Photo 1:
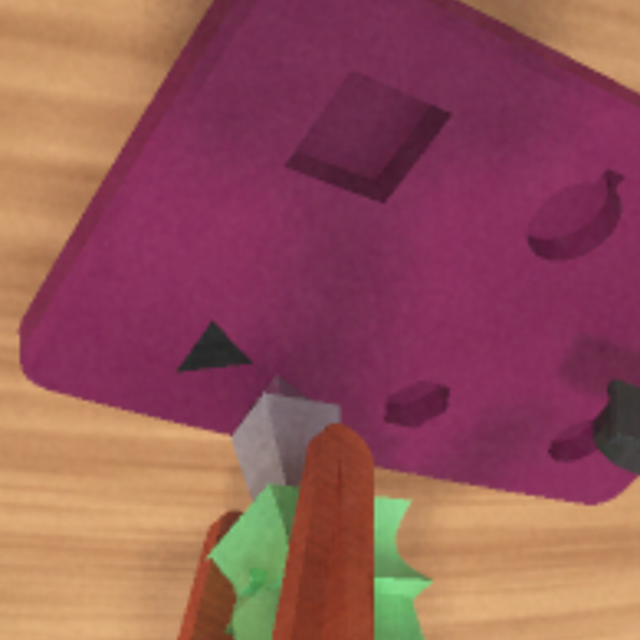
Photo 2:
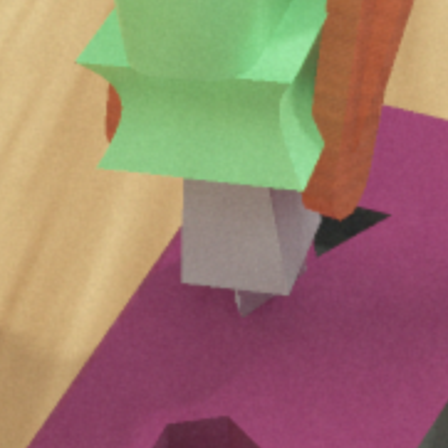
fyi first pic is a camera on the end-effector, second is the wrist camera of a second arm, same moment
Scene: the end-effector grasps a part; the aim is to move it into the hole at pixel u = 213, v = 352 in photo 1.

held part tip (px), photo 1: (279, 394)
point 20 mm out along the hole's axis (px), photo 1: (236, 456)
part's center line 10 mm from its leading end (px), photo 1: (289, 446)
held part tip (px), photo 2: (257, 284)
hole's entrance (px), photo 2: (337, 221)
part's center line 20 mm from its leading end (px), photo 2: (240, 150)
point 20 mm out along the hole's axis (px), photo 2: (341, 93)
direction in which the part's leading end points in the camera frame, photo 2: [0.01, 0.85, 0.53]
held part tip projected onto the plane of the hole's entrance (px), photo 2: (257, 288)
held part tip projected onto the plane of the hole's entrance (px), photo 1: (278, 391)
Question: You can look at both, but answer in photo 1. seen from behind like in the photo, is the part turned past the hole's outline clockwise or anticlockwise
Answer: anticlockwise
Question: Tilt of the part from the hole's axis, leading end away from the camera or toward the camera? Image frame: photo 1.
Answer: toward
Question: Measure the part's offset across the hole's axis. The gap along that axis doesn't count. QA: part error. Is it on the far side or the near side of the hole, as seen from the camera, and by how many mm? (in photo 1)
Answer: Far side, 12 mm
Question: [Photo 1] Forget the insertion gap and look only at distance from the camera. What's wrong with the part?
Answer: Too far from the camera.
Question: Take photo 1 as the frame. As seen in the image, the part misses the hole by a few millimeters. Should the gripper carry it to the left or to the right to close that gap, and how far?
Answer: To the left, 8 mm
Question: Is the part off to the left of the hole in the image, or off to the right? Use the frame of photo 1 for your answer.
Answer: It's off to the right.
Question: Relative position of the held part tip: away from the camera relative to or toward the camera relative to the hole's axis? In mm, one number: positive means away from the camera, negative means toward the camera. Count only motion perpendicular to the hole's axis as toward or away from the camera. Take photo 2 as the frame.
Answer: -12
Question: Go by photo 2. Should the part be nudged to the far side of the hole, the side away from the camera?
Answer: Yes
